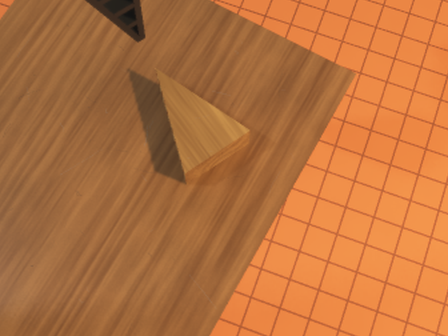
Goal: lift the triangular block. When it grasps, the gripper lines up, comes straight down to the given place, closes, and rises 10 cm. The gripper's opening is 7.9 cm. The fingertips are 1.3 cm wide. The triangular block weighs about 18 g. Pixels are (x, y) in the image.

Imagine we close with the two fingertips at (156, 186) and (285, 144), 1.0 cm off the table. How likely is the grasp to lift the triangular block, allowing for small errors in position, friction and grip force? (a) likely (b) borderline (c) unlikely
b
